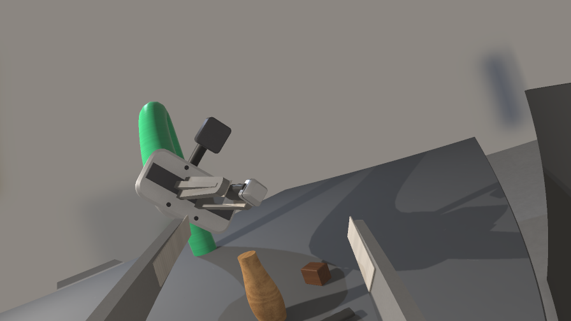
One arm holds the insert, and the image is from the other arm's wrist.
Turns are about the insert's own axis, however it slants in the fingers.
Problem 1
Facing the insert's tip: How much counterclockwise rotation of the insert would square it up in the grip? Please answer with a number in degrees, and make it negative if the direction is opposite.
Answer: 7
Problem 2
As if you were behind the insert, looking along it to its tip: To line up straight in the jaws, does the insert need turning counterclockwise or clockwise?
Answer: clockwise
